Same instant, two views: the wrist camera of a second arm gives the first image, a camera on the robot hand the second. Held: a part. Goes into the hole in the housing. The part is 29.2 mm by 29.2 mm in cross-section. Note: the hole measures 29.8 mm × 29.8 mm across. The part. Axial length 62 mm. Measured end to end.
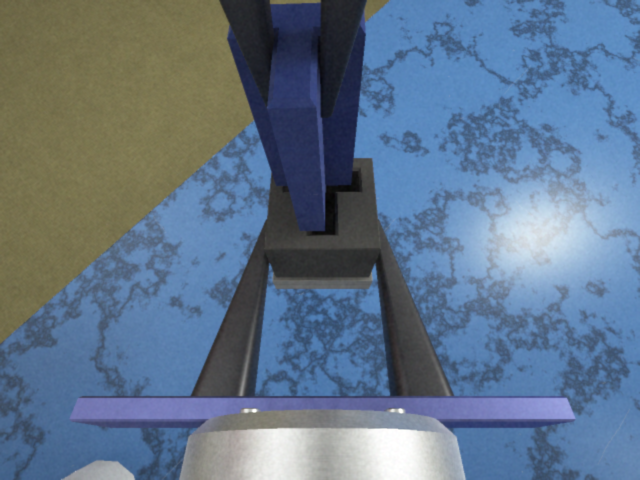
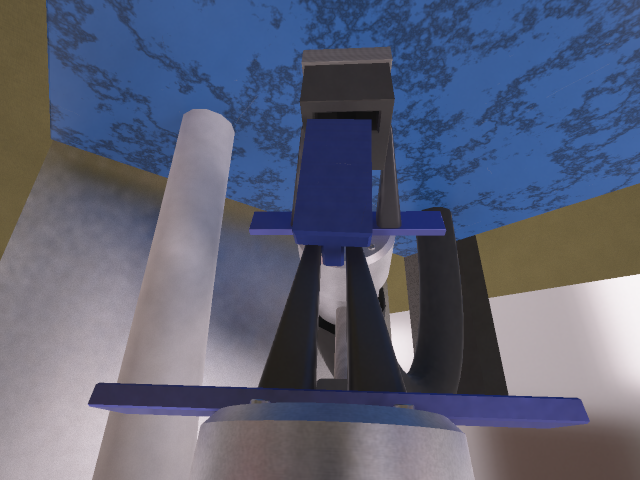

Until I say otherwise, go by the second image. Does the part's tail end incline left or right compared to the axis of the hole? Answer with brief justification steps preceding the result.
Tip at (339, 141)
50 mm back along its center line: (334, 227)
If it were straight, that would be at (338, 221)
The difference has a component of 4.1 px left
At about 2.41 px/mm, that's 4.1 / 2.41 = 1.7 mm
Its tail end leans asin(1.7 / 50) = 2° that way, so its tip points right
Answer: Left
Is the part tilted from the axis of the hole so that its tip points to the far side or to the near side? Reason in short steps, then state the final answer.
If it were straight, the part would be seen about 39° from end-on
It's seen about 44° from end-on
Its tail end leans 44 - 39 = 5° to the far side, so its tip points to the near side
Answer: Near side
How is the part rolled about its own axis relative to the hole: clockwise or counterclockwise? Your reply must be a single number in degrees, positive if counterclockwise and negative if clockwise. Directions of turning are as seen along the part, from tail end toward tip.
-1
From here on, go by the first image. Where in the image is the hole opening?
(322, 199)
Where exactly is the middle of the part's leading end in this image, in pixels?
(313, 197)
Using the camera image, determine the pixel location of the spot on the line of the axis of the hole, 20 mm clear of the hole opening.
(322, 166)
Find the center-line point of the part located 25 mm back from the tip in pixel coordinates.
(308, 158)
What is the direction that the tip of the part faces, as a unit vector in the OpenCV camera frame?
[0.03, 0.37, 0.93]
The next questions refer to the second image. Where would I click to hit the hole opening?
(346, 139)
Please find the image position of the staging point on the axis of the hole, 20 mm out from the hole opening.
(346, 167)
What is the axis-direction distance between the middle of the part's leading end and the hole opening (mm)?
1.4
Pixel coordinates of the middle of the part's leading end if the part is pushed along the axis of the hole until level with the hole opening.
(339, 139)
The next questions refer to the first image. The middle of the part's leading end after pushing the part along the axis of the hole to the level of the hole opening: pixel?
(313, 199)
